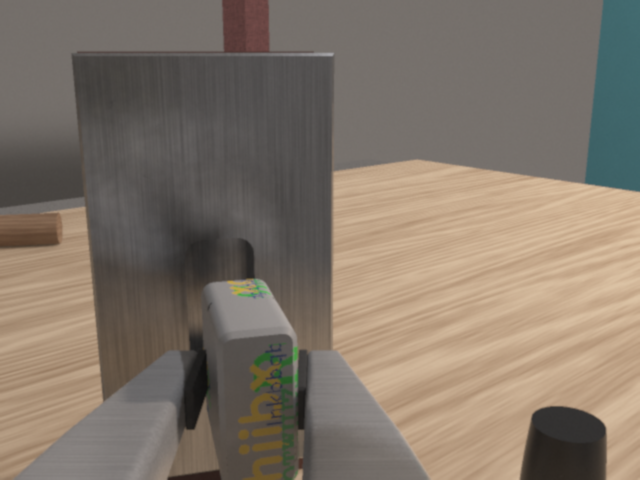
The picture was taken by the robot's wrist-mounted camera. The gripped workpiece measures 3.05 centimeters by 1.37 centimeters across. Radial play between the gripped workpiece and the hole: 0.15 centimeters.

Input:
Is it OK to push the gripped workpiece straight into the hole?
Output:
Yes. It's lined up and straight, so guide it straight in.

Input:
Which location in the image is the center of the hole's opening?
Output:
(221, 304)

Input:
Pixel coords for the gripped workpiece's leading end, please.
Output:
(236, 348)

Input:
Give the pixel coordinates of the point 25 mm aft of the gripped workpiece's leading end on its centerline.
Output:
(256, 404)

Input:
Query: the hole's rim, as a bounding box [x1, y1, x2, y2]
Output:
[183, 236, 257, 370]

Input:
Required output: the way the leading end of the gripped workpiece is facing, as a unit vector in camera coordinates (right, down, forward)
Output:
[-0.26, -0.25, 0.93]

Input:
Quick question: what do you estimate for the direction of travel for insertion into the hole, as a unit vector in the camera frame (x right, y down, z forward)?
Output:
[-0.25, -0.25, 0.93]

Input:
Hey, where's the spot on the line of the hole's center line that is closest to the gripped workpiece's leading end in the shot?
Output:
(236, 347)

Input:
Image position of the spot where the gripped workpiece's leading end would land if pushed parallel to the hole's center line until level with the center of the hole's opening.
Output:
(221, 305)

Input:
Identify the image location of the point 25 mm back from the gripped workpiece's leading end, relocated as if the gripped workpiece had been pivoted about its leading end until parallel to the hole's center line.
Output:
(256, 405)
